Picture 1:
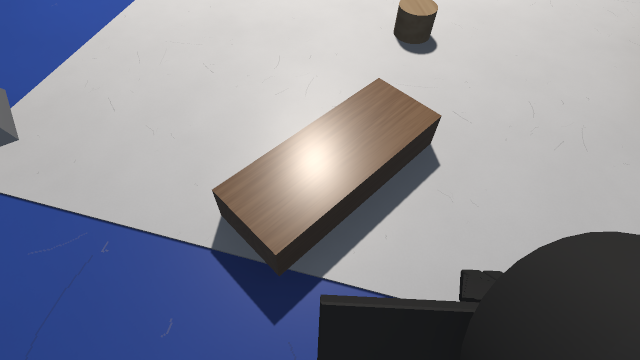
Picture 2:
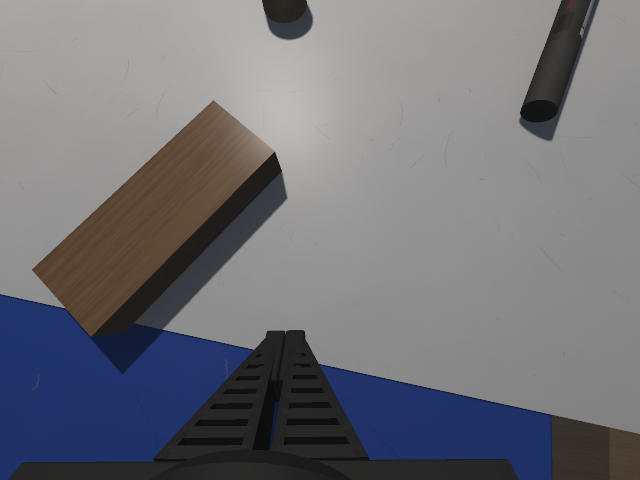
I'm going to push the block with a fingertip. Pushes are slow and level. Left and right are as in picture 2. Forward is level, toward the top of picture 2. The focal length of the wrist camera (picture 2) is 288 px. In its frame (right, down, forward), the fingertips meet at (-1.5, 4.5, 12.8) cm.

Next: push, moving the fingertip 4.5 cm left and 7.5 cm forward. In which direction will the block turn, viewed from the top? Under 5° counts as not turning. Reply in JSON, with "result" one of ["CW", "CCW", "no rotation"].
{"result": "CCW"}

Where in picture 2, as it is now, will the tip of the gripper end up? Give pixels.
(201, 181)

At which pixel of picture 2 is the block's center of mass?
(169, 215)

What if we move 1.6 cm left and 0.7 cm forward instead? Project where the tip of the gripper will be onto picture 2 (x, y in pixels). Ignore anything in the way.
(251, 323)
